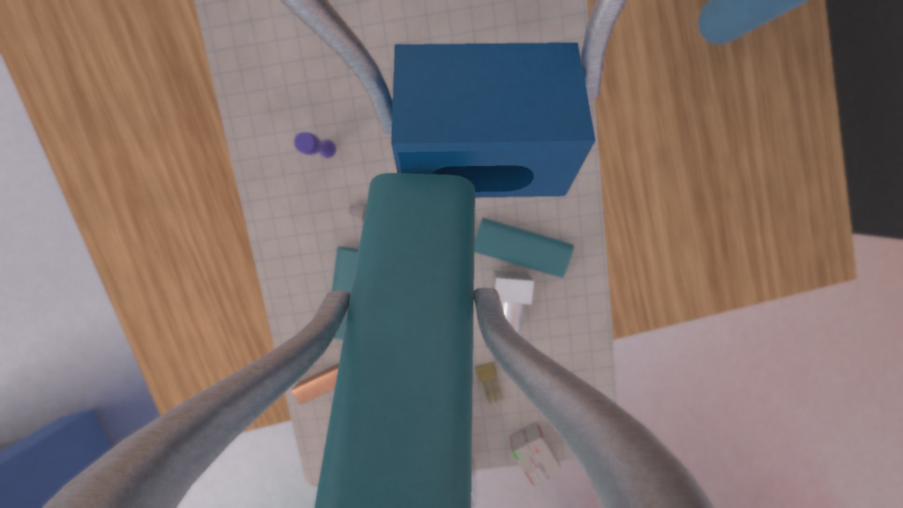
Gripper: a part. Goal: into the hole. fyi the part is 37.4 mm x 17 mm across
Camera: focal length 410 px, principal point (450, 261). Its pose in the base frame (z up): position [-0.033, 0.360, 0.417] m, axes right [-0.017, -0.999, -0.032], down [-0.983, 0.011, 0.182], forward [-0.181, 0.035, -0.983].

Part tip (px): (422, 189)
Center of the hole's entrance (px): (481, 179)
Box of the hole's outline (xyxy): [429, 165, 534, 192]
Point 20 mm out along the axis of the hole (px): (484, 230)
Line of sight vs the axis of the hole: 58 degrees
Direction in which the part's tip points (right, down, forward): [0.04, -0.87, 0.48]
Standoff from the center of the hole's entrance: 4 mm
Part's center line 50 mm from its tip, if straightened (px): (422, 329)
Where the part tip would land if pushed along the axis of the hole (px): (422, 180)
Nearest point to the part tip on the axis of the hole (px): (481, 189)
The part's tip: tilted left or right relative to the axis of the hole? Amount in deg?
Right, 3 degrees
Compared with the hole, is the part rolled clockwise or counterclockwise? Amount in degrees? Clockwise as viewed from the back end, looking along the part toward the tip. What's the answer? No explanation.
0 degrees
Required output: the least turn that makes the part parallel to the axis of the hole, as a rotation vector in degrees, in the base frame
[2, -8, 3]
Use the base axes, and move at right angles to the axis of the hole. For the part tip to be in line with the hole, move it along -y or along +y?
-y
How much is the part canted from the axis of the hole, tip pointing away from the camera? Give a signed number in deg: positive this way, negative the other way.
8
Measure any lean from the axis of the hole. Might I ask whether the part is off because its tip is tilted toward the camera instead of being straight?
No
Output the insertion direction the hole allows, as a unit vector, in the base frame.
[0.86, 0.03, -0.52]
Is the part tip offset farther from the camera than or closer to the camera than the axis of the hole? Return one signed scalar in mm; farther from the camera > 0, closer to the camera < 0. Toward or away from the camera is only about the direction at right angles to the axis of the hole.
-1
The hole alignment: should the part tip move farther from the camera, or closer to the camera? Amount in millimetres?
Farther, 1 mm
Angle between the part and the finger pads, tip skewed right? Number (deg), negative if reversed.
4
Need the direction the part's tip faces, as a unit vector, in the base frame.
[0.77, -0.03, -0.64]
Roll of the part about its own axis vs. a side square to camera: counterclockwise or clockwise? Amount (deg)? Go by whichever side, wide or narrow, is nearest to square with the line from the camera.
Counterclockwise, 6 degrees
